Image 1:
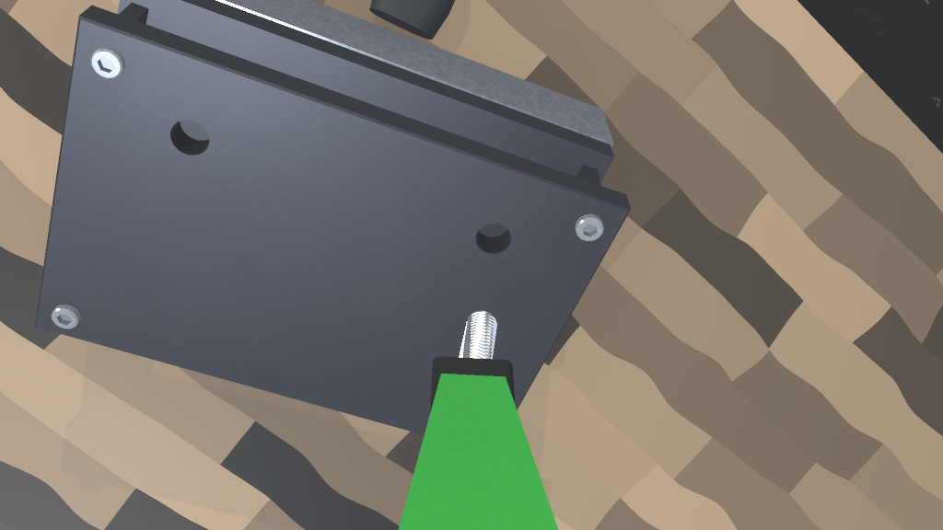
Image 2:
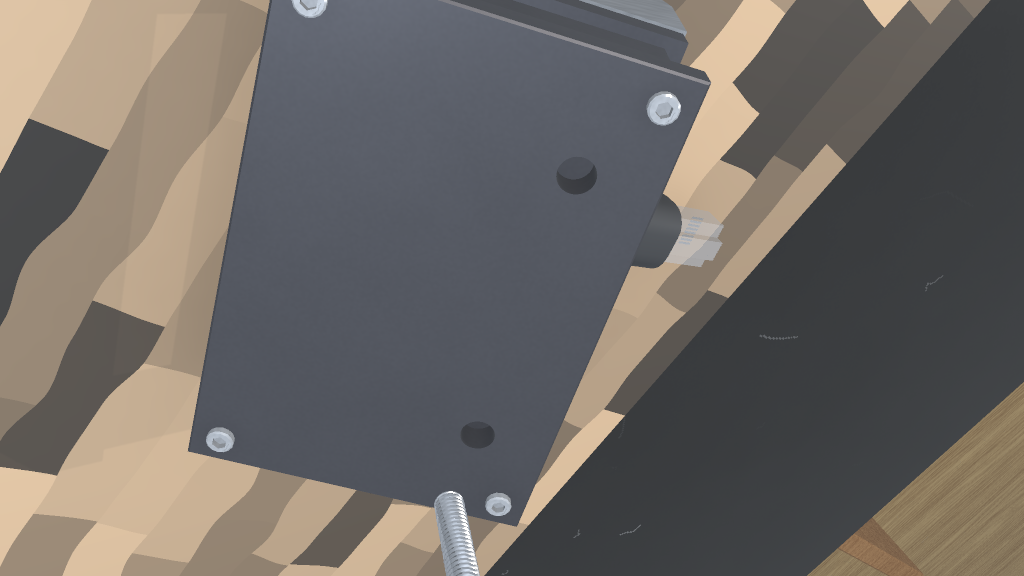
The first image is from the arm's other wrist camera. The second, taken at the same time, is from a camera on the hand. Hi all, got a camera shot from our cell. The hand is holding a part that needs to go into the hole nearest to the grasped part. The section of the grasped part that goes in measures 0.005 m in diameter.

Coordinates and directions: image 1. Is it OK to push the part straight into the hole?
No. Swing the part's back end 5° to the right and 11° further from the camera, pivoting on its tip. Move the part 2.4 mm to the right and 3.9 mm nearer to the camera. Then guide it straight in.
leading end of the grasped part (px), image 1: (482, 323)
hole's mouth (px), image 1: (493, 238)
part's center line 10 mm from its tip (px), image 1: (476, 353)
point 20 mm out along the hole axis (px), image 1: (496, 305)
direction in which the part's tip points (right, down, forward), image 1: [0.10, -0.38, 0.92]
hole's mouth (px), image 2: (477, 435)
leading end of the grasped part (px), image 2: (448, 502)
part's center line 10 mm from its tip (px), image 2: (456, 542)
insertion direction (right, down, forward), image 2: [0.00, -0.51, 0.86]
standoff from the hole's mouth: 19.4 mm
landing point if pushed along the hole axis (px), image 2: (454, 426)
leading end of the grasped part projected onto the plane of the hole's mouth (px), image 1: (480, 257)
